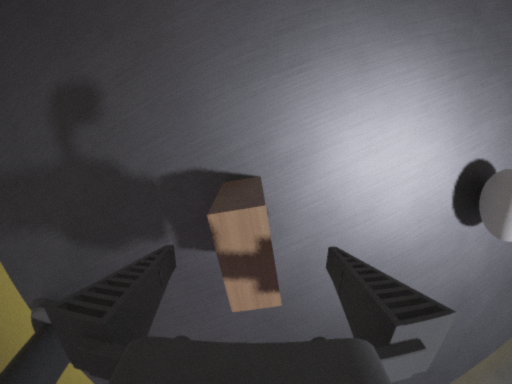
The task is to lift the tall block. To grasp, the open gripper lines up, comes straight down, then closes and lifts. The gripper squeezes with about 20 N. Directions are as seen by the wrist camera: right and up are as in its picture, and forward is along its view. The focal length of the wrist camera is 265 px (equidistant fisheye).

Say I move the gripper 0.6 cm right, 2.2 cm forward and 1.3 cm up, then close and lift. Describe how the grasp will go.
It's held firmly, and lifts cleanly.
